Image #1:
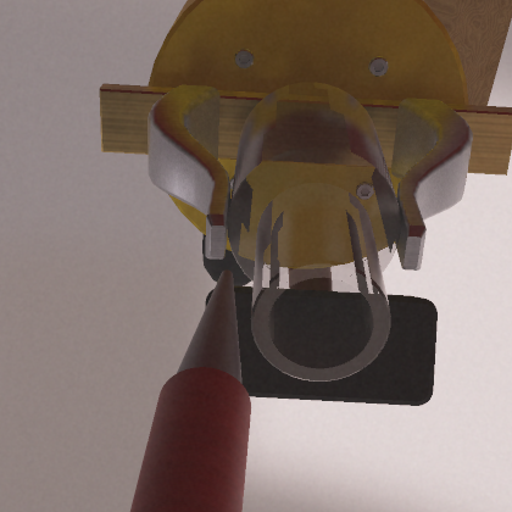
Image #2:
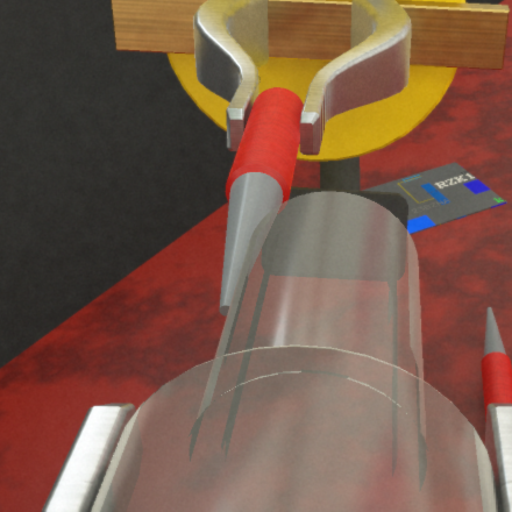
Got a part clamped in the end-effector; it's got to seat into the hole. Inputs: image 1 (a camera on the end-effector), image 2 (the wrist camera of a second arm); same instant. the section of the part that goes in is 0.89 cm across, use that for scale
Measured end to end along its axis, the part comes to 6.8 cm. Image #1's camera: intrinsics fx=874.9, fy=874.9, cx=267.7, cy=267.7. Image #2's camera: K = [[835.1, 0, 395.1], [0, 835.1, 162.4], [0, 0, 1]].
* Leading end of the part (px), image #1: (226, 275)
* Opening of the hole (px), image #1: (320, 324)
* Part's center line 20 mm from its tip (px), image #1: (214, 346)
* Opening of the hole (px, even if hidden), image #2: (332, 265)
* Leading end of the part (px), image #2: (225, 310)
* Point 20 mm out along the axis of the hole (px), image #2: (341, 190)
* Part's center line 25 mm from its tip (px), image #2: (251, 216)
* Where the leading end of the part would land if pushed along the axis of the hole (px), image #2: (222, 321)
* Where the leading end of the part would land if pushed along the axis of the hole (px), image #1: (227, 268)
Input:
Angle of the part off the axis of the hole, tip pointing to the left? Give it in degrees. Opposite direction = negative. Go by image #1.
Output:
-1
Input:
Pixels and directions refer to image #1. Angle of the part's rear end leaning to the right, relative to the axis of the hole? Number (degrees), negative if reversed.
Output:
-1
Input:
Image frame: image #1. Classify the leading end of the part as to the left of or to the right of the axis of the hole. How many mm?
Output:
14.5 mm left
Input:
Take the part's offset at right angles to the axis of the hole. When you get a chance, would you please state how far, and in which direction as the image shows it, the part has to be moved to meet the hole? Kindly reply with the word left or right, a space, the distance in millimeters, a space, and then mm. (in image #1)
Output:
right 14.5 mm
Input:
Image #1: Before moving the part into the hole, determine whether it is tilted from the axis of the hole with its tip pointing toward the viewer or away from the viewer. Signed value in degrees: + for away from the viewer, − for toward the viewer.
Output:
0
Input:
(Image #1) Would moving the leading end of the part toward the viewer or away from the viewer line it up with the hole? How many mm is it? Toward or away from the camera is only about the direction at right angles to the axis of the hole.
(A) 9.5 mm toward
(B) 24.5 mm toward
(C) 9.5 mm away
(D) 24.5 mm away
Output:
C
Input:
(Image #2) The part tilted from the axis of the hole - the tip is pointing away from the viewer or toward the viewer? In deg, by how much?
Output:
0 degrees
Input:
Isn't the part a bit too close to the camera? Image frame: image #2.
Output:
No
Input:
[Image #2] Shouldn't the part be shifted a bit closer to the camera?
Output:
Yes
